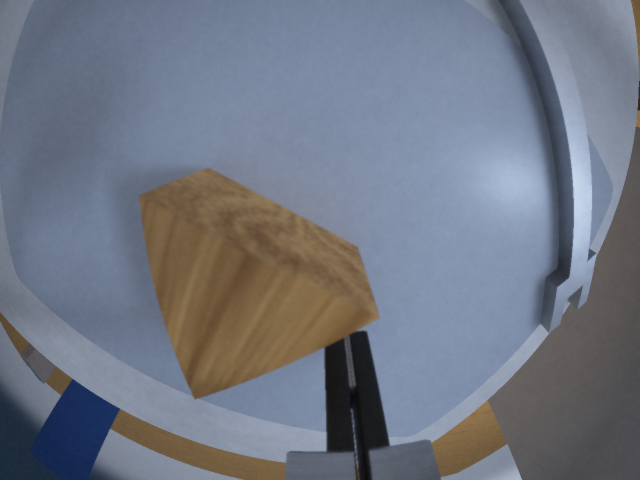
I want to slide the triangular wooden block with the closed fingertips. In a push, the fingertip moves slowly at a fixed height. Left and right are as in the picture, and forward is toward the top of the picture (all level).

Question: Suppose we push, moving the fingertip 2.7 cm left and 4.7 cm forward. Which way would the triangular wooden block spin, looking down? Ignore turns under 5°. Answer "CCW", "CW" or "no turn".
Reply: CCW

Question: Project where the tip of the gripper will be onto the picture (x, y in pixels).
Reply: (274, 250)

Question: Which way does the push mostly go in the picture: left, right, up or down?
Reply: up
